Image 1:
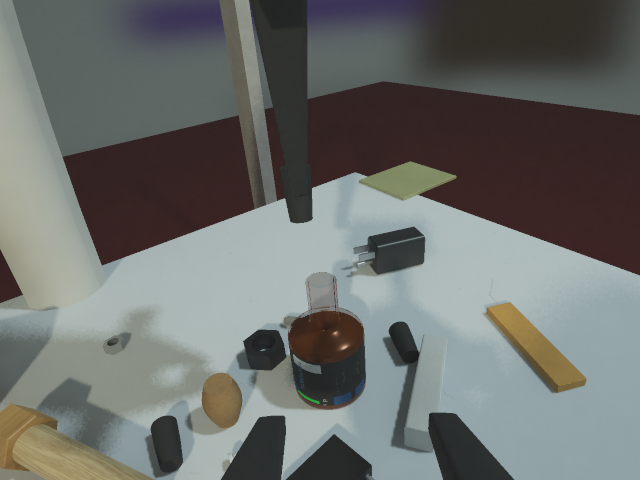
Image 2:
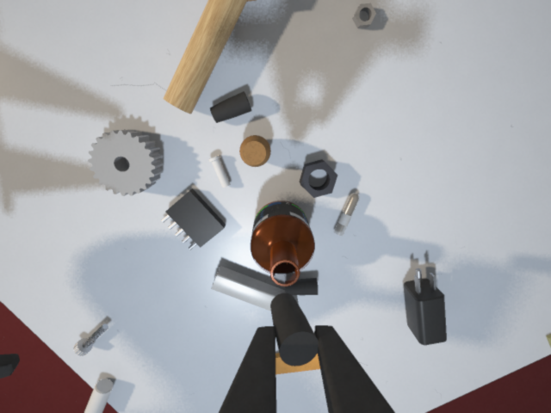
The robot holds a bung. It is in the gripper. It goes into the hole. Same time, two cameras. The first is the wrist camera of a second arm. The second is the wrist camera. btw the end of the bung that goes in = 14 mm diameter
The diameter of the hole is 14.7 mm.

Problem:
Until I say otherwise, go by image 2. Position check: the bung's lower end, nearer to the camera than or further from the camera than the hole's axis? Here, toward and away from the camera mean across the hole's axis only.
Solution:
nearer
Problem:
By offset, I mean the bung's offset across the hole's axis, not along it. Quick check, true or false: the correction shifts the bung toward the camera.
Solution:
False
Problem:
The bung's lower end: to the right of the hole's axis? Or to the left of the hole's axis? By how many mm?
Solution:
left, 2 mm
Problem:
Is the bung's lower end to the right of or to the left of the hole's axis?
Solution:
left
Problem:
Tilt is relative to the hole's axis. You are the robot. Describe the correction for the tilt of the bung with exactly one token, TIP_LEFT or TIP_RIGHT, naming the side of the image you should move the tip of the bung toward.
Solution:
TIP_RIGHT
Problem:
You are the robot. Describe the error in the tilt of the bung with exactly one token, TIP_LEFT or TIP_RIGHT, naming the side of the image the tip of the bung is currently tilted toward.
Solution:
TIP_LEFT
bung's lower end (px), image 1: x=301, y=219
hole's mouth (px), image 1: x=320, y=280
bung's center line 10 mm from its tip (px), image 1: x=299, y=200
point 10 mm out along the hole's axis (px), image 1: x=319, y=265
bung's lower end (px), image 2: x=283, y=304
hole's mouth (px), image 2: x=285, y=273
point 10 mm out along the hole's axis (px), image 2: x=285, y=282
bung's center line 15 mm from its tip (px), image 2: x=291, y=326
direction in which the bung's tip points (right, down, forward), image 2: [-0.19, -0.27, 0.95]
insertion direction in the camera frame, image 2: [-0.01, -0.28, 0.96]
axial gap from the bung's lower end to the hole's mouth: 41 mm
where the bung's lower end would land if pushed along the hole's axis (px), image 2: x=280, y=262
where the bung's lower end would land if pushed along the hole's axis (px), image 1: x=308, y=284
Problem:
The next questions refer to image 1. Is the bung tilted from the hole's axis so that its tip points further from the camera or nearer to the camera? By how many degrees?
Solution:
nearer, 10°
